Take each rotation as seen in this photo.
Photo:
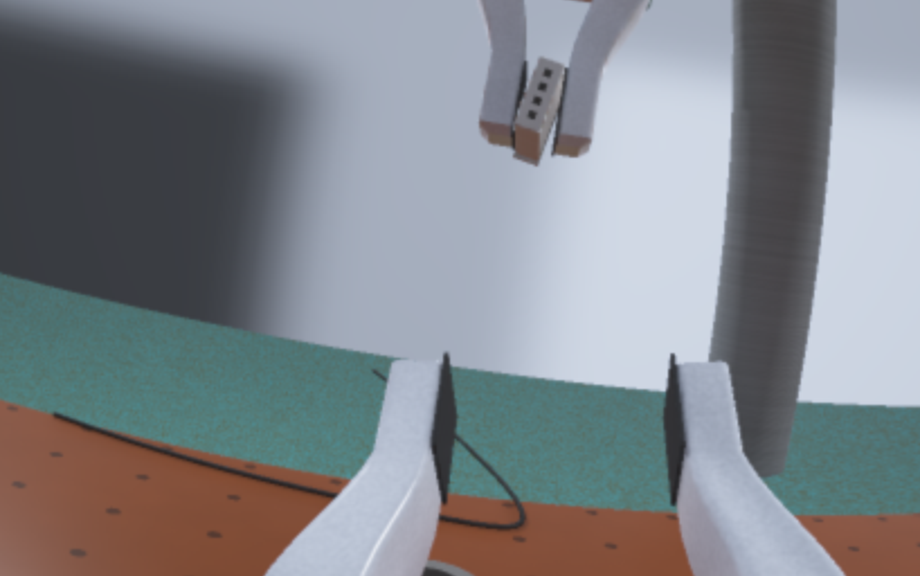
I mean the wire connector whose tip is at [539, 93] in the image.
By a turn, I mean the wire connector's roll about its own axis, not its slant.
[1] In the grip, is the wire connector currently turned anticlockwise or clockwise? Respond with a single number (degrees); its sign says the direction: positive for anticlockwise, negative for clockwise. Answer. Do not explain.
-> -11
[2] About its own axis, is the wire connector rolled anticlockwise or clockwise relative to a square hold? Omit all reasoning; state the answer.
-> clockwise
